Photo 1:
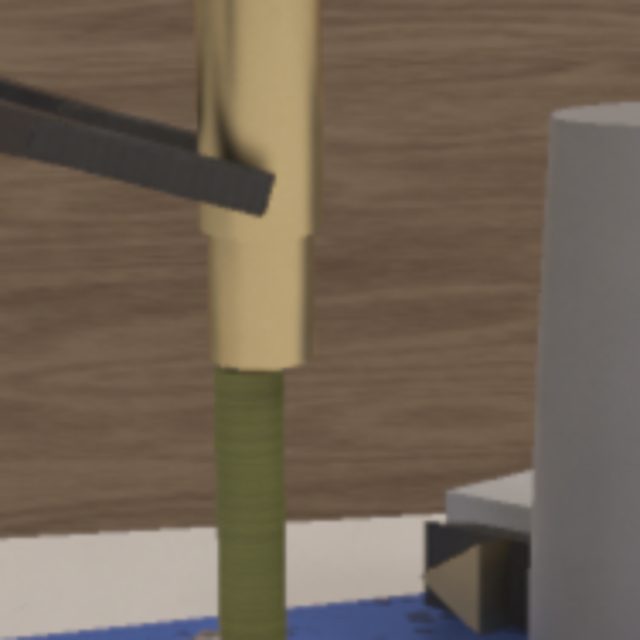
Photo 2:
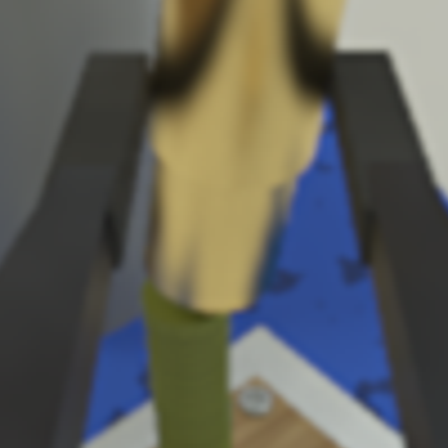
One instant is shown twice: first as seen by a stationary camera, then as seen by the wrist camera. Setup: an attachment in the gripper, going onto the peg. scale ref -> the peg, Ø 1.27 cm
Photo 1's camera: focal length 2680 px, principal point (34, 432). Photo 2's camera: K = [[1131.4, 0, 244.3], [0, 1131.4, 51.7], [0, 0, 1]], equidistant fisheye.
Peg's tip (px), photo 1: (248, 368)
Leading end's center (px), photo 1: (262, 354)
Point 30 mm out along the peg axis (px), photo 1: (245, 204)
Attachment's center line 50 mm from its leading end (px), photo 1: (259, 81)
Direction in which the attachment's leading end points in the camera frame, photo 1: [0.04, 0.94, 0.33]
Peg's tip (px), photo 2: (185, 292)
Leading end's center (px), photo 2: (210, 262)
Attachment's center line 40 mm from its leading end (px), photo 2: (247, 31)
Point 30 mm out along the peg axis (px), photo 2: (175, 131)
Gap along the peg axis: 3.1 mm
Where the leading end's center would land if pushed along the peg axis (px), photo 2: (210, 277)
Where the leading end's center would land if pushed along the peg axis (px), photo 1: (262, 372)

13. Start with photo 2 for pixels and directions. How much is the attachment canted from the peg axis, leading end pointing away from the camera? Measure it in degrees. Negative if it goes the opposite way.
-0.4

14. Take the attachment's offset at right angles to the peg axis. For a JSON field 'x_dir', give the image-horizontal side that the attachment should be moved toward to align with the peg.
left

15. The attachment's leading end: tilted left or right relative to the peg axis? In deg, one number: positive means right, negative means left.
-7.9

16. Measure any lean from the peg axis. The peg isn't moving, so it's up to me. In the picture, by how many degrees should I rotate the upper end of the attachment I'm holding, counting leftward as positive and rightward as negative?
7.9°

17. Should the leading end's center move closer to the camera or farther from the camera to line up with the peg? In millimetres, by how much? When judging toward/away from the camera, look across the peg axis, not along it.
Closer, 2.7 mm

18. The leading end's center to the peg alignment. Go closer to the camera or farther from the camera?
Closer
